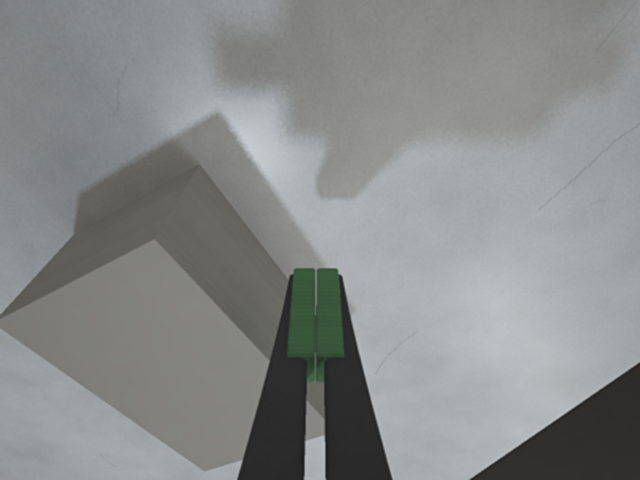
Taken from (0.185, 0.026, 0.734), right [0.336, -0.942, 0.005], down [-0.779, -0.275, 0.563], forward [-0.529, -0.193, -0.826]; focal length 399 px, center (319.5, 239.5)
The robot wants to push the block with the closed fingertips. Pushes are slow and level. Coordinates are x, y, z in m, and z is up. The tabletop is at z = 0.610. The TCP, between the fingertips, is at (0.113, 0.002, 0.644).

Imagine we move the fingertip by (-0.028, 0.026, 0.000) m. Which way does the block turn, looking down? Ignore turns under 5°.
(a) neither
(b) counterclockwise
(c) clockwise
b
